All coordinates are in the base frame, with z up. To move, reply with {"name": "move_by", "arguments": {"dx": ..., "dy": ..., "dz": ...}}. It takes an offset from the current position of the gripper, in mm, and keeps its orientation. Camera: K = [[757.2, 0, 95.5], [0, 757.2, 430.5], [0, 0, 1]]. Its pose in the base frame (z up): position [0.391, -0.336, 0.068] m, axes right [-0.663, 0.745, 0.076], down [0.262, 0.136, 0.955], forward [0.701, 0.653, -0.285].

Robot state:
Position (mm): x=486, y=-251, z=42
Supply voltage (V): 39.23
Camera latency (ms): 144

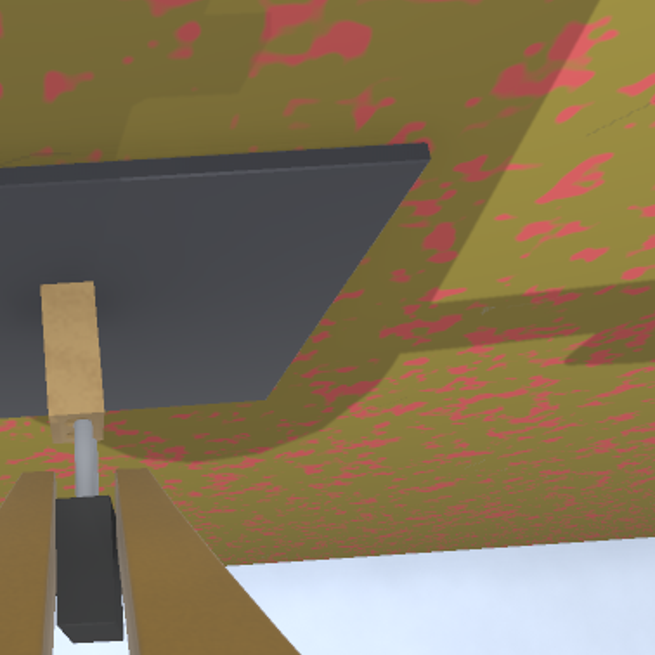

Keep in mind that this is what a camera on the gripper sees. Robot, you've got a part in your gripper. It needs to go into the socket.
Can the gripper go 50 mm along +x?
{"name": "move_by", "arguments": {"dx": 50, "dy": 0, "dz": 0}}

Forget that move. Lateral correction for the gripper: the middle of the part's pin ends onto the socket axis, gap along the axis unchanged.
{"name": "move_by", "arguments": {"dx": 1, "dy": -1, "dz": 0}}
